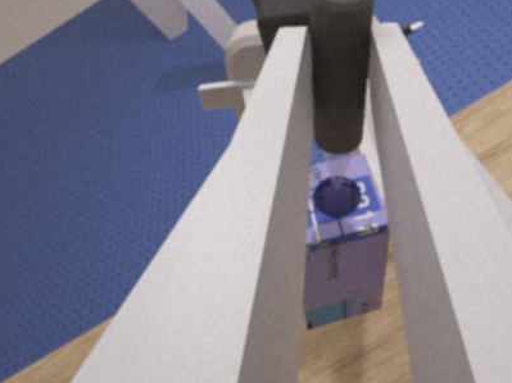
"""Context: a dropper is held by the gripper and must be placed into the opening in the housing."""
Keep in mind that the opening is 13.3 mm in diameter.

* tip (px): [337, 185]
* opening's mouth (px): [337, 195]
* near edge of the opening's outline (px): [338, 217]
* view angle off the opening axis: 34.4°
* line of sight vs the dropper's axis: 35.9°
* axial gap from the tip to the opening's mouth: 0.9 cm
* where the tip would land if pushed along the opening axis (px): [337, 204]
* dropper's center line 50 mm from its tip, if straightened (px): [330, 15]
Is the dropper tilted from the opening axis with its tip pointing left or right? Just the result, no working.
left
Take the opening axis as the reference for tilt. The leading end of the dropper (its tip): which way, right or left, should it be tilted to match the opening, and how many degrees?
Right, 2.2°
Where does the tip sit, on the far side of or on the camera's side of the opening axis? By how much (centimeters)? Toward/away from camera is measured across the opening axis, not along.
camera's side, 0.3 cm
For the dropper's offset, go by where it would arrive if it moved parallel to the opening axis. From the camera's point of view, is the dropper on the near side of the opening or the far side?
The near side.
